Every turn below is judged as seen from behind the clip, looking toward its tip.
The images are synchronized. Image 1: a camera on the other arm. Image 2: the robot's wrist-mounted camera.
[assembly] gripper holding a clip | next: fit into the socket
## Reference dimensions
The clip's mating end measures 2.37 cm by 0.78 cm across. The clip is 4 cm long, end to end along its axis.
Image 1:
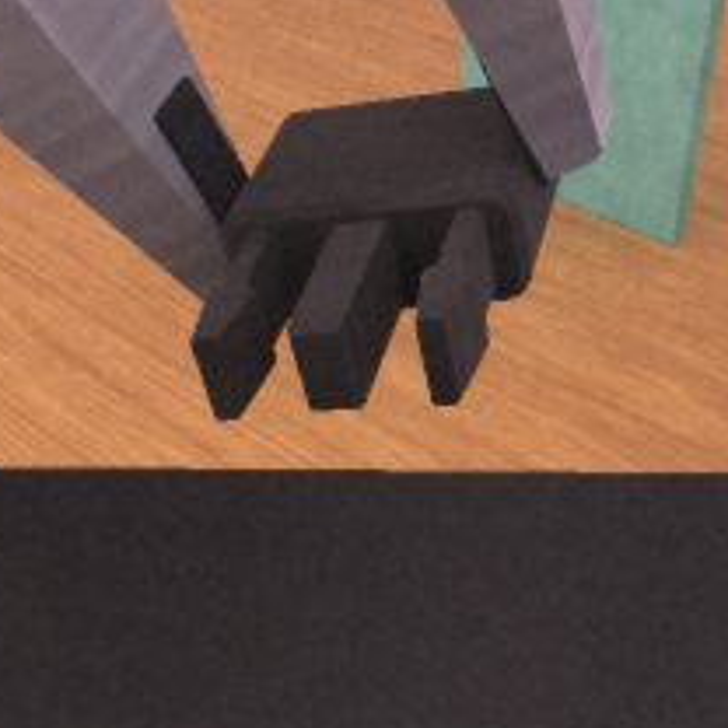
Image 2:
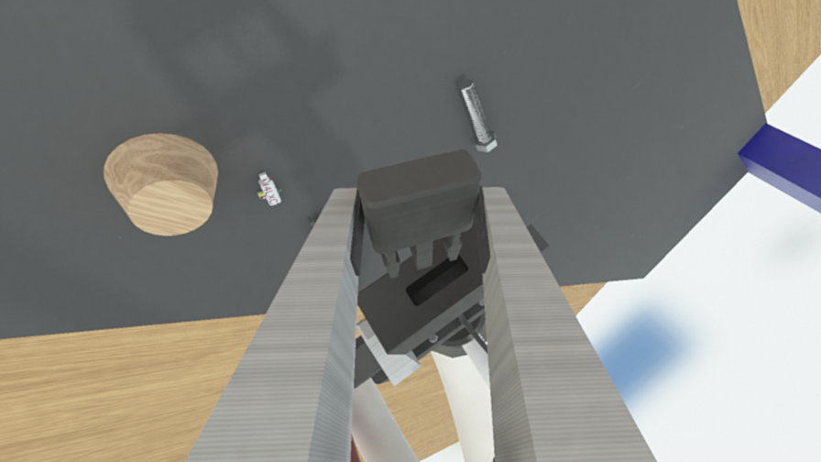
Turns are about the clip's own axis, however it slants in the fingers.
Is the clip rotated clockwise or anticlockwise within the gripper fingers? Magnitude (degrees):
Anticlockwise, 17.0°
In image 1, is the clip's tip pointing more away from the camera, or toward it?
Toward
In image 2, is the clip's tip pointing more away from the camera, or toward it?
Away
